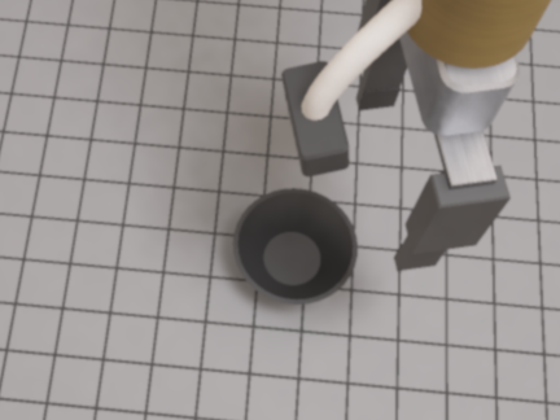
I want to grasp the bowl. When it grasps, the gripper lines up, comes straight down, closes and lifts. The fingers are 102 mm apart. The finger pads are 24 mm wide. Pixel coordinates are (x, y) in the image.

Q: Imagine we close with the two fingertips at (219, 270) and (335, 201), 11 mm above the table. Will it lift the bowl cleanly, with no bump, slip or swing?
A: Yes
